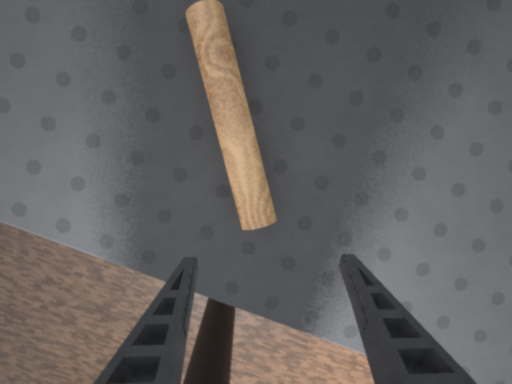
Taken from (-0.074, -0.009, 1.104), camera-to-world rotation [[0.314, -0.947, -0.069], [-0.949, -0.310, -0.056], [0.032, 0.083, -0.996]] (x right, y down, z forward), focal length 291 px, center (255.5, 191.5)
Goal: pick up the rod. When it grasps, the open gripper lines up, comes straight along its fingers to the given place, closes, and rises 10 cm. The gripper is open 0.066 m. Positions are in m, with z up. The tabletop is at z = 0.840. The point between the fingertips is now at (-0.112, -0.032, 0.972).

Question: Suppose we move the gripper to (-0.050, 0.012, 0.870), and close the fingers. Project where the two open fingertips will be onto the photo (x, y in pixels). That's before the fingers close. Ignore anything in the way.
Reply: (189, 131) and (273, 130)

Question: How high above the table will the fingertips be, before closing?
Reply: 0.030 m

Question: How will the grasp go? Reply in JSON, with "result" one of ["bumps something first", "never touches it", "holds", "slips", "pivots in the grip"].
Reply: {"result": "slips"}
